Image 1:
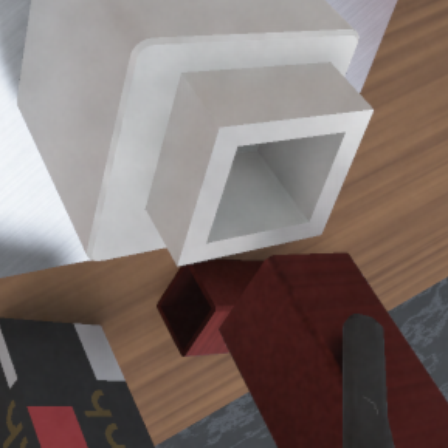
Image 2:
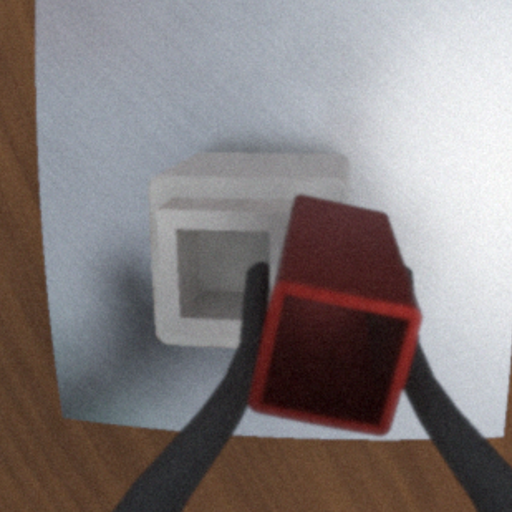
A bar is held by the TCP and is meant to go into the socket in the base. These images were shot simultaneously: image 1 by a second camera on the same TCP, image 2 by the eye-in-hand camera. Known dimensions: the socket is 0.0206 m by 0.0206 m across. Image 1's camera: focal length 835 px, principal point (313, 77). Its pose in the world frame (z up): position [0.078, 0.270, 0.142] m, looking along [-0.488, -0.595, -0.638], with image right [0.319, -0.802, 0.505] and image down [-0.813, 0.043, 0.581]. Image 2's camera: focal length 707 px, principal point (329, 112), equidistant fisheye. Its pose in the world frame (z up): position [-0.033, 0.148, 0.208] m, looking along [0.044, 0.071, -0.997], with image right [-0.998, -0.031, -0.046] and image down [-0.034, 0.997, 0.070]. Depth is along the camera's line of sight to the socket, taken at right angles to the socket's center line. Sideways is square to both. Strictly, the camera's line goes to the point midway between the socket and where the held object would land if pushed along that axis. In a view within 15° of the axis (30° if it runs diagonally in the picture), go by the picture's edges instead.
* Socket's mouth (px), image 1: (276, 187)
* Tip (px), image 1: (285, 291)
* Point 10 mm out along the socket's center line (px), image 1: (306, 229)
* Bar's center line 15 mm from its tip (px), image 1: (325, 360)
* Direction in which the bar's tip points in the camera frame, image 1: [-0.47, -0.62, 0.63]
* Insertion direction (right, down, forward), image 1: [-0.50, -0.58, 0.64]
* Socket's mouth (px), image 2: (223, 276)
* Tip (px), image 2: (332, 248)
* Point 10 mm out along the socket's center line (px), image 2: (214, 290)
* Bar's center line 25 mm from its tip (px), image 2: (332, 288)
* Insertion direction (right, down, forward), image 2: [0.05, -0.07, 1.00]
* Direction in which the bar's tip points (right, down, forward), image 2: [0.00, -0.09, 1.00]
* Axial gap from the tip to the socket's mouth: 3.5 mm
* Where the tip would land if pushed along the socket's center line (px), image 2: (333, 244)
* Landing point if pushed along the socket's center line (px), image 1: (275, 277)
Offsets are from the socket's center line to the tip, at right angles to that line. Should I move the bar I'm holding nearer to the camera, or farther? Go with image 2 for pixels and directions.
I should move it farther.
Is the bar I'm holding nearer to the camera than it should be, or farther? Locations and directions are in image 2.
It's nearer than it should be.
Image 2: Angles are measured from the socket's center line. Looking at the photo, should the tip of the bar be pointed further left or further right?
It should be pointed further right.
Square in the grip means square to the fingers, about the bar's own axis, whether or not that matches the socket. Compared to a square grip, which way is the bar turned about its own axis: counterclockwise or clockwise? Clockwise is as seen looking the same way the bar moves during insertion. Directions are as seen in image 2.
Clockwise
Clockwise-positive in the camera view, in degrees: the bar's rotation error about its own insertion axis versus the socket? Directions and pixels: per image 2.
13°
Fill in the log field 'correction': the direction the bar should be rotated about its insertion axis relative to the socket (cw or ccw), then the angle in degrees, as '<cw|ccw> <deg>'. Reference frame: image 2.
ccw 13
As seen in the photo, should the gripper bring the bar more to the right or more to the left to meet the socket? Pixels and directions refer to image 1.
It should bring it more to the right.
